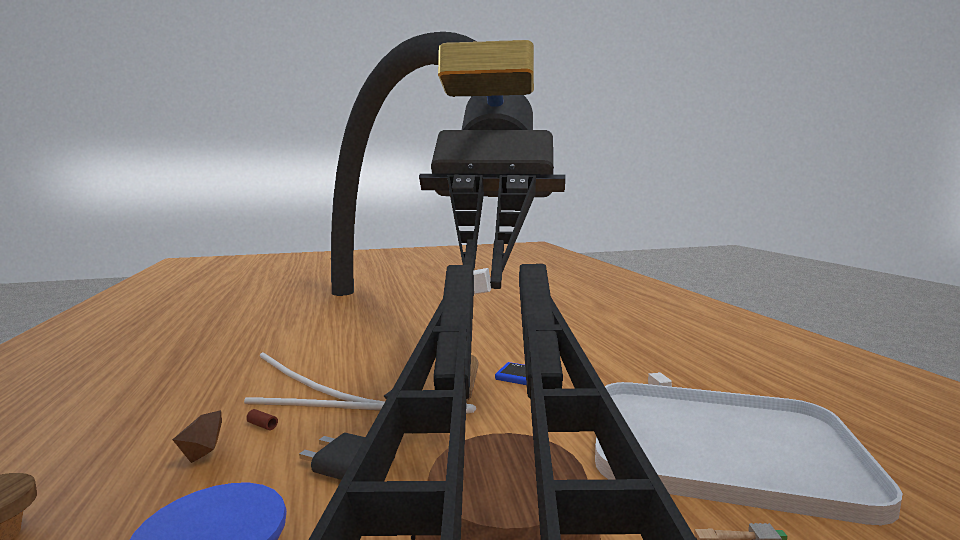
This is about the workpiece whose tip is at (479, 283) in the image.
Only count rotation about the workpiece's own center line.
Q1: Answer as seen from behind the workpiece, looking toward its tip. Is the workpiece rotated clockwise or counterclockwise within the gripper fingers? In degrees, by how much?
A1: 12° clockwise
